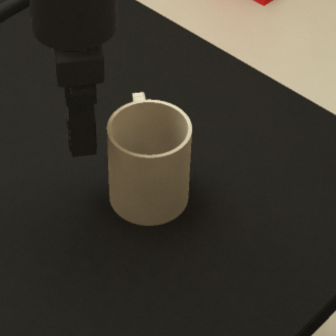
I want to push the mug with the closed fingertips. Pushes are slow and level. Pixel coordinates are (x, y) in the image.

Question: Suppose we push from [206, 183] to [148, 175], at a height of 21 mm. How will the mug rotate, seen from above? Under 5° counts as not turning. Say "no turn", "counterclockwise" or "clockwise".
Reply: no turn
